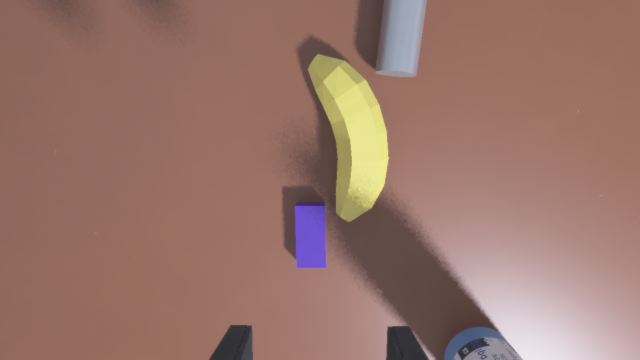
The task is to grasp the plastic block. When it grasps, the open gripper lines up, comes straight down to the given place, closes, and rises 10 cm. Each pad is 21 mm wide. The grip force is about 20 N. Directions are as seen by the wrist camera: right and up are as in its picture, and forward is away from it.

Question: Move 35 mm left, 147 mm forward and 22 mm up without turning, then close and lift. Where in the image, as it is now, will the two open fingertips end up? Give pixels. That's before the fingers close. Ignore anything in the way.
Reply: [241, 233] and [305, 233]

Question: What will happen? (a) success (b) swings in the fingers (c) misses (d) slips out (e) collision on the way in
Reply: e
